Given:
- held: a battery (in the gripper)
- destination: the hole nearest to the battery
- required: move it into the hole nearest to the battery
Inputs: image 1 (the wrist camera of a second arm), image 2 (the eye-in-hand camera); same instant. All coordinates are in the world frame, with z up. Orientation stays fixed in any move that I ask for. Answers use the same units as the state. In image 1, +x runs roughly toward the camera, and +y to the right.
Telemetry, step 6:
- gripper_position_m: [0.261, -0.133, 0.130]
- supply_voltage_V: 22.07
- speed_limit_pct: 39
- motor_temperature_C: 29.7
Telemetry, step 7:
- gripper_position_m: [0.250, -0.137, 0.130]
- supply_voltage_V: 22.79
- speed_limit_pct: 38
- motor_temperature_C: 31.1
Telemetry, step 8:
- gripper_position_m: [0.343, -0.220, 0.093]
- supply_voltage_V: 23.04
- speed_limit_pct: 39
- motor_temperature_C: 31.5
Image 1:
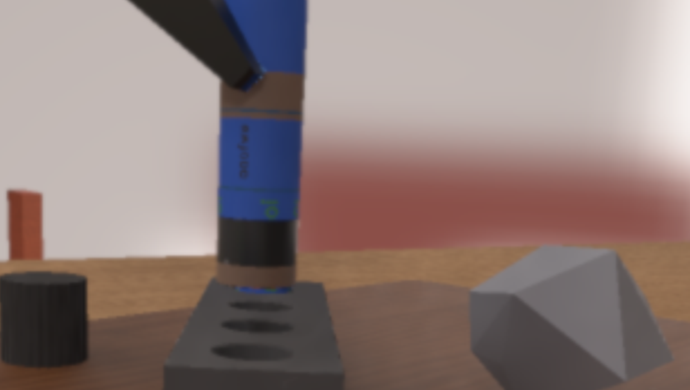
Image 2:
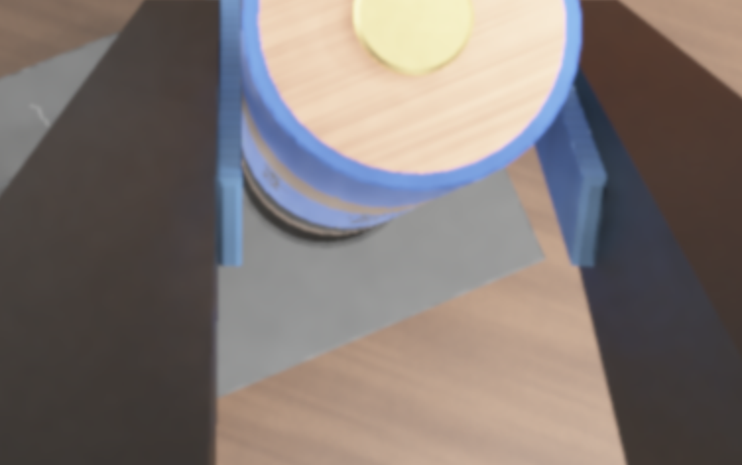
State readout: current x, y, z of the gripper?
[0.343, -0.220, 0.093]

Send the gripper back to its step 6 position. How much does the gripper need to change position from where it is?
[-0.082, 0.087, 0.037]
